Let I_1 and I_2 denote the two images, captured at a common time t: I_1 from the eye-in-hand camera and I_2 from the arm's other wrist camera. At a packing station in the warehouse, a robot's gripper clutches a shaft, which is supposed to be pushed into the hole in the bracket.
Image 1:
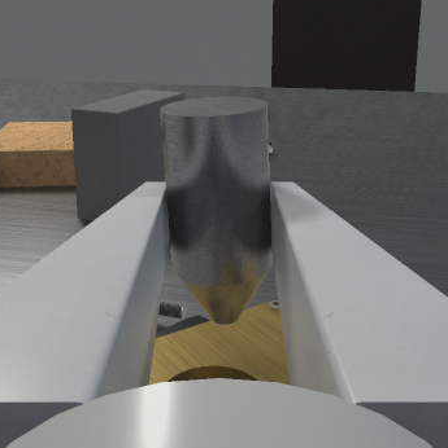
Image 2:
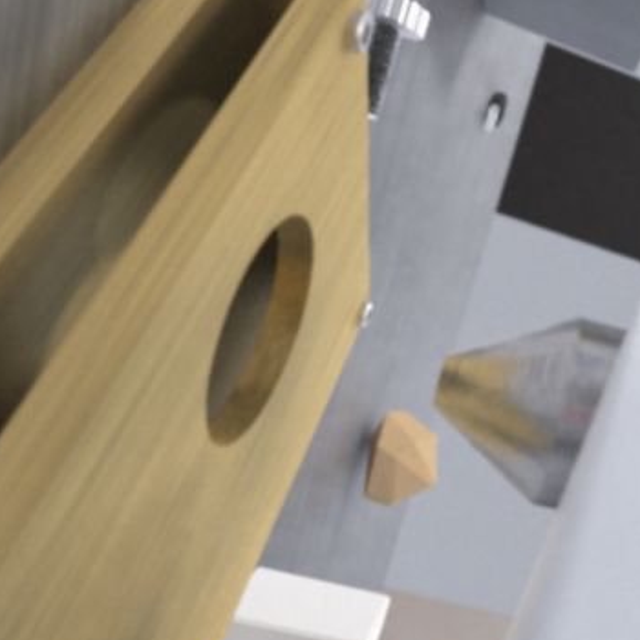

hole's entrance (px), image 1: (213, 396)
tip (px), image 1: (225, 317)
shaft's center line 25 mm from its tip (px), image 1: (221, 242)
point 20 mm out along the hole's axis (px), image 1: (212, 339)
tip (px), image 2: (440, 381)
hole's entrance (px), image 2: (266, 330)
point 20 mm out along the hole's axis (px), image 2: (410, 372)
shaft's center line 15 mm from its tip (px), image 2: (536, 404)
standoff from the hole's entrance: 23.9 mm
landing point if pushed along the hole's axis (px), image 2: (279, 334)
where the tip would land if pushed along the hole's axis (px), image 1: (225, 384)
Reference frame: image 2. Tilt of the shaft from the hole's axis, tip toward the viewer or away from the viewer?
away
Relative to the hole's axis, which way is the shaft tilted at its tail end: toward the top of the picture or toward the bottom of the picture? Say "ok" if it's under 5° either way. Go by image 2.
ok
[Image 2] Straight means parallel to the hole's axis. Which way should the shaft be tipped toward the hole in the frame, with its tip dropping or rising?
rising
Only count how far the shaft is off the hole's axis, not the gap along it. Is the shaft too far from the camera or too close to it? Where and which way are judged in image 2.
Too far from the camera, by 7.1 mm.
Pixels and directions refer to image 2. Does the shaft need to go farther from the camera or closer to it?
Closer to the camera, by 7.1 mm.
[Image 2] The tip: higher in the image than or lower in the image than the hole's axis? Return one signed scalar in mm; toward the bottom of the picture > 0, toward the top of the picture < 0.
0.0
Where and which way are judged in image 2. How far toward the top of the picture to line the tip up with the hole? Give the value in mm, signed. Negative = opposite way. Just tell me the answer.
0.0
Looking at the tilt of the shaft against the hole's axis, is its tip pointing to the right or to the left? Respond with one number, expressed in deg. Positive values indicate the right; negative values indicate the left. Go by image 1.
3
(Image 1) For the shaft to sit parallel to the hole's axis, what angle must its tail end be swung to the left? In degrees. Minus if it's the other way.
-3
